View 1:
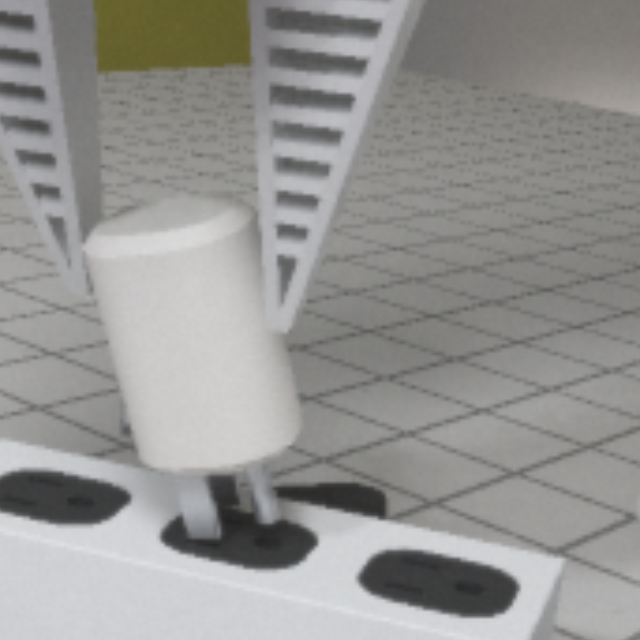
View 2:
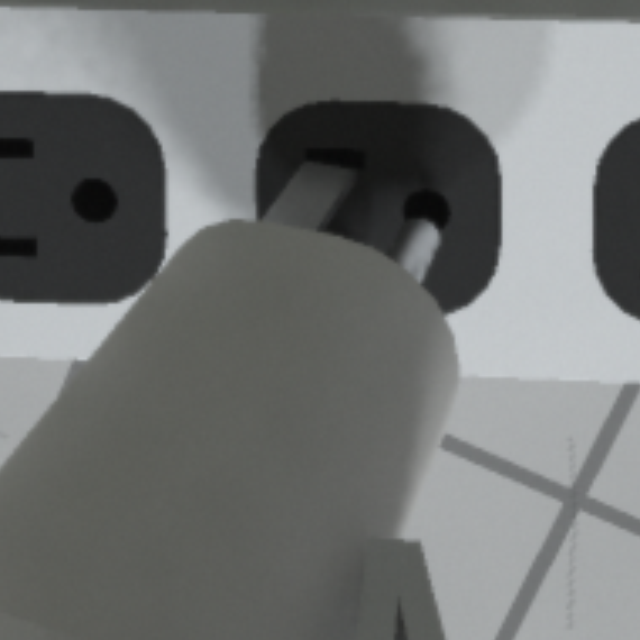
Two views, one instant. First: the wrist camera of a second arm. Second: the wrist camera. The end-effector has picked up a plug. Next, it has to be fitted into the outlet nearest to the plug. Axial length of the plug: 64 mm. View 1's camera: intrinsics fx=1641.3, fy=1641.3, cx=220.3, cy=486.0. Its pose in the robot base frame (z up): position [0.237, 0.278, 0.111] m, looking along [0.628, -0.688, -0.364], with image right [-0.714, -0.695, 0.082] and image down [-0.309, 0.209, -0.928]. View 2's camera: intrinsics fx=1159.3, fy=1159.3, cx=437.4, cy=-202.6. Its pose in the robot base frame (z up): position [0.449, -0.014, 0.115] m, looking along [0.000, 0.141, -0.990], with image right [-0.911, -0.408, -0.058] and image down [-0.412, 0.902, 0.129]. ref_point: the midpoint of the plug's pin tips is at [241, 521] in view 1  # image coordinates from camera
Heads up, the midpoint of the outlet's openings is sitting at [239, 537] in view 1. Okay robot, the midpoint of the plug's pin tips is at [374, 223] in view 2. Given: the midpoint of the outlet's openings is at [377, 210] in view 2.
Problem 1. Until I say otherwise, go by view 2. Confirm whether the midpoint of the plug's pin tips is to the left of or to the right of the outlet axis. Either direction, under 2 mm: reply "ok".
ok
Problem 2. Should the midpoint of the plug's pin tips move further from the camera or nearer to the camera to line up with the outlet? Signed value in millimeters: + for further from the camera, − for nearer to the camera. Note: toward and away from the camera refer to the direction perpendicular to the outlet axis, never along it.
0
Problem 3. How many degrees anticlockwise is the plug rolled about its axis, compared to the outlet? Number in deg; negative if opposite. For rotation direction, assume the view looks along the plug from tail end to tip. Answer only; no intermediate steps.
0
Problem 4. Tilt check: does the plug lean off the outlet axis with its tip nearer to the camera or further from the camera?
Nearer
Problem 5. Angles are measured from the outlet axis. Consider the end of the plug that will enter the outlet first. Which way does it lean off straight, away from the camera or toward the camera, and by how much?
Toward the camera, 13°
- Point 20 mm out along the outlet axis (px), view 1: [248, 442]
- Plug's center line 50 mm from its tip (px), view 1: [182, 285]
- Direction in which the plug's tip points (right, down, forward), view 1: [0.22, 0.88, 0.42]
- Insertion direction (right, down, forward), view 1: [-0.08, 0.93, 0.36]
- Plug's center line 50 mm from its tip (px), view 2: [140, 619]
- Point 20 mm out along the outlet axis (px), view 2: [356, 303]
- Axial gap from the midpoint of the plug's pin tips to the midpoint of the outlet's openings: 3 mm
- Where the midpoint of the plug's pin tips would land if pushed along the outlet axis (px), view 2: [377, 210]
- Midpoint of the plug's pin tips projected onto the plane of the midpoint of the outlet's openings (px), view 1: [239, 537]
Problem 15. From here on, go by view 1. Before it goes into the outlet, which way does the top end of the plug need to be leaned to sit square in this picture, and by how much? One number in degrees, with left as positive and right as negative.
-17°
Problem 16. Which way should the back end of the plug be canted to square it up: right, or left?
It should be canted right.
